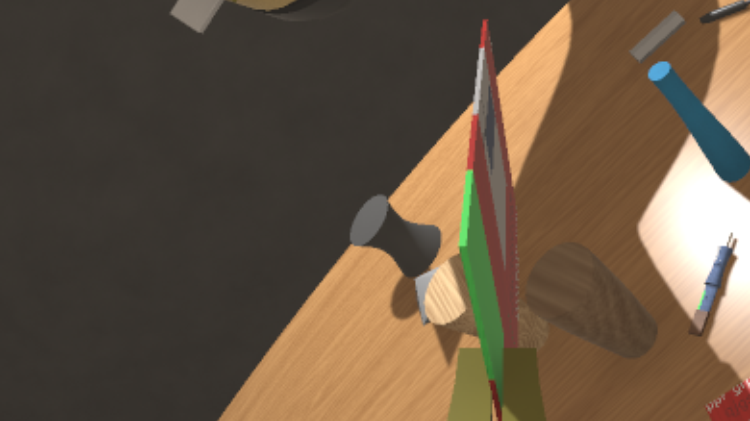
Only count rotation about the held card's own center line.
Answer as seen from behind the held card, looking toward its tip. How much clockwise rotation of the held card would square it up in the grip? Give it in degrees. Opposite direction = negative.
8
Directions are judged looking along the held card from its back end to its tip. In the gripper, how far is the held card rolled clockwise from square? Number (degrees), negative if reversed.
-8
